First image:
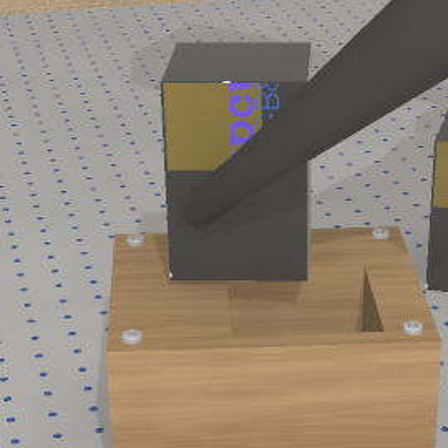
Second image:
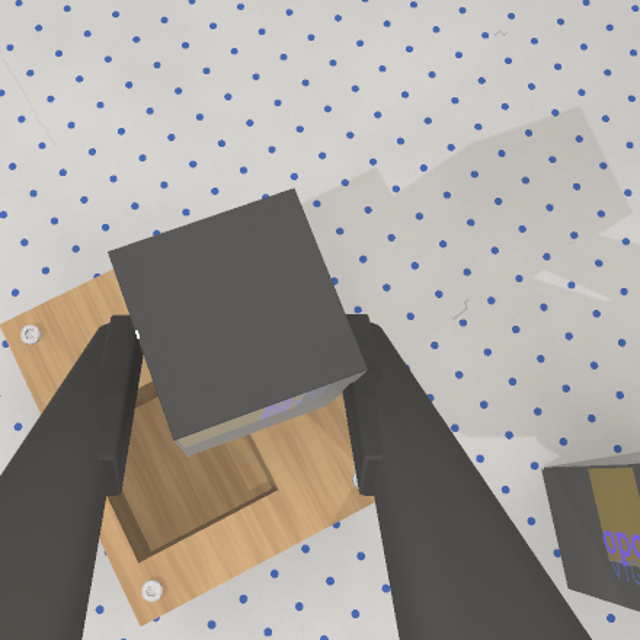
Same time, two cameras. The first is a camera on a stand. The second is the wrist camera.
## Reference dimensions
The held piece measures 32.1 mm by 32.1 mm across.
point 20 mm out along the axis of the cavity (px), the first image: (302, 219)
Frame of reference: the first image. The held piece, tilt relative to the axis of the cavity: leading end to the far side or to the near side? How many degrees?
1 deg to the near side
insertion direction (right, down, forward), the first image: [0.00, 0.89, 0.46]
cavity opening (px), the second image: (174, 455)
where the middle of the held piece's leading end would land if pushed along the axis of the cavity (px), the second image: (232, 364)
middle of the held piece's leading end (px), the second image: (232, 362)
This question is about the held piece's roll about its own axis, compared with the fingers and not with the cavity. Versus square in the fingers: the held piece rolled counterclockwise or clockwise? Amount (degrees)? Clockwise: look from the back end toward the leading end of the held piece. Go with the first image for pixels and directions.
20 deg counterclockwise
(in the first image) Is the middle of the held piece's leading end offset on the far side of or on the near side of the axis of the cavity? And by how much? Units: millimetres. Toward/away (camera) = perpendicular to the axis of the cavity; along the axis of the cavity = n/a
19.6 mm to the far side
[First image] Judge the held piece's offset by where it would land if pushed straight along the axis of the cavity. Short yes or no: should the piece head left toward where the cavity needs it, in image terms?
No
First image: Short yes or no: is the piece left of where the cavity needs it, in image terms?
Yes
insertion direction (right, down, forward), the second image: [0.00, 0.17, 0.99]
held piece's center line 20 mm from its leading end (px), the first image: (241, 175)
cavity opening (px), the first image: (301, 299)
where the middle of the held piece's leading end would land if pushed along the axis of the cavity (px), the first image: (243, 262)
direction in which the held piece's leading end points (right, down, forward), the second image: [-0.01, 0.19, 0.98]
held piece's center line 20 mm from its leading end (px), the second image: (233, 344)
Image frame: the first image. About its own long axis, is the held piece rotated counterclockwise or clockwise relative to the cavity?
clockwise
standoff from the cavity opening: 2.6 mm
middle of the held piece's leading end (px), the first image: (243, 252)
